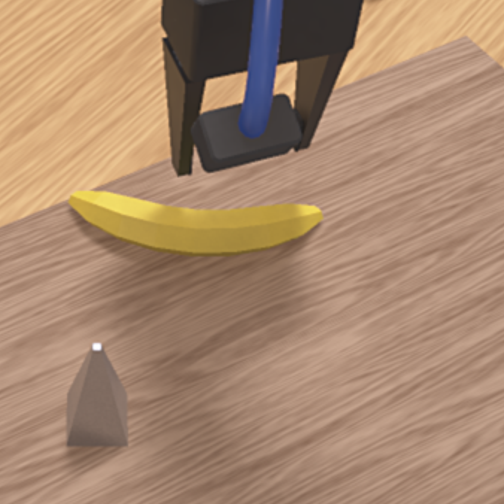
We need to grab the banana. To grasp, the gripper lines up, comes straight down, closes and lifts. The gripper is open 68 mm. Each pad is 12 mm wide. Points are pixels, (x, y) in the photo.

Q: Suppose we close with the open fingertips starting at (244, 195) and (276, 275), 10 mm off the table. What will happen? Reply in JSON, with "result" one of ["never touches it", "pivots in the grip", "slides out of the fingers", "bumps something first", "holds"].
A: {"result": "holds"}
